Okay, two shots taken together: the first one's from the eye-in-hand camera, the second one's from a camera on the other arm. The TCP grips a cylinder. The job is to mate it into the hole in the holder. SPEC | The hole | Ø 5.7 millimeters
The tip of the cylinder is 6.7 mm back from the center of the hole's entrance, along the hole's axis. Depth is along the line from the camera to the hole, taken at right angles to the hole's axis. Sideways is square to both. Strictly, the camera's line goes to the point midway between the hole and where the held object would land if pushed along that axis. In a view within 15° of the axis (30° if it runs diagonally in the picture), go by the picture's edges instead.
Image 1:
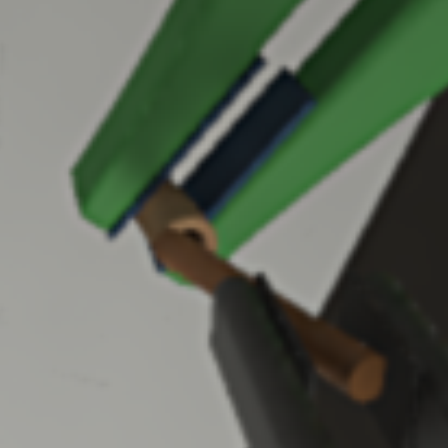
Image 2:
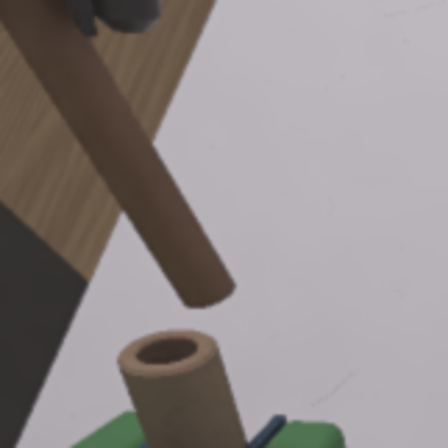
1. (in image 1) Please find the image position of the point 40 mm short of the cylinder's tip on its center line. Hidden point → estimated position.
(335, 355)

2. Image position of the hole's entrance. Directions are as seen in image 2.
(167, 349)

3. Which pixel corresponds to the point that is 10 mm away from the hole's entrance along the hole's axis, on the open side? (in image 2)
(137, 261)

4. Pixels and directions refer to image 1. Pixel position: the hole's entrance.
(188, 247)

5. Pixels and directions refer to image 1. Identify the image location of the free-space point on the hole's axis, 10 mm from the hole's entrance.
(207, 272)

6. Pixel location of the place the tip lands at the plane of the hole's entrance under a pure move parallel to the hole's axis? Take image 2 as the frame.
(226, 350)

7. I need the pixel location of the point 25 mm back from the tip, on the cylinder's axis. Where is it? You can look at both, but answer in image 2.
(61, 54)

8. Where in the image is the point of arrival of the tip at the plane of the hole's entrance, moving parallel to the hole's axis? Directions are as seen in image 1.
(157, 229)

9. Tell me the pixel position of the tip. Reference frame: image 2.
(209, 293)

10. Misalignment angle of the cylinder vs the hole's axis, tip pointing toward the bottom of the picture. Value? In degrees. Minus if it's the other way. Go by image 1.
2

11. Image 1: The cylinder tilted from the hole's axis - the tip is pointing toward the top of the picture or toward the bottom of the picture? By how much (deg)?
Down, 2 degrees

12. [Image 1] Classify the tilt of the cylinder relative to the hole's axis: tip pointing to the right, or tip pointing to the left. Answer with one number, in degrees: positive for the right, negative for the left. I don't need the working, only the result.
-13

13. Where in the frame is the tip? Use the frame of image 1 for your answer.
(168, 245)

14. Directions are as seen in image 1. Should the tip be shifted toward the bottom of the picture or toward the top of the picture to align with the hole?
Down

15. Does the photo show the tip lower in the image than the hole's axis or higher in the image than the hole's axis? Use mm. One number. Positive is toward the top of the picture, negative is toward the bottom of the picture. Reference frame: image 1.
3.1

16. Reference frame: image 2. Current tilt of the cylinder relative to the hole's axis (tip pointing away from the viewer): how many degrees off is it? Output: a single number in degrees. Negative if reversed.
3

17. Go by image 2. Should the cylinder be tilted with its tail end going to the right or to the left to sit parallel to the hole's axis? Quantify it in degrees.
Right, 13 degrees

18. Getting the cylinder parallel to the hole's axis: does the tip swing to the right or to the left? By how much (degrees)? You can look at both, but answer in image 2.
Left, 13 degrees
